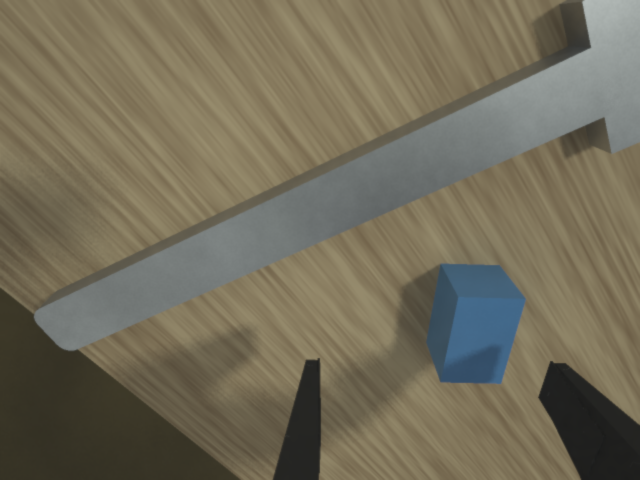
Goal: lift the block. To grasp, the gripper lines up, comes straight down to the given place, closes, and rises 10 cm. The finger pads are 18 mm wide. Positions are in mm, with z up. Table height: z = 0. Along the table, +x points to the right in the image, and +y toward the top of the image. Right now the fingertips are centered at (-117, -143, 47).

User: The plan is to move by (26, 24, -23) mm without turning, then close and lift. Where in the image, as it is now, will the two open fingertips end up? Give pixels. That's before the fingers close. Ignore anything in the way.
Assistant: (384, 287) and (593, 290)

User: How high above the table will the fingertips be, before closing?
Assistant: 24 mm

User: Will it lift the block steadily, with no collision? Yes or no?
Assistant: Yes
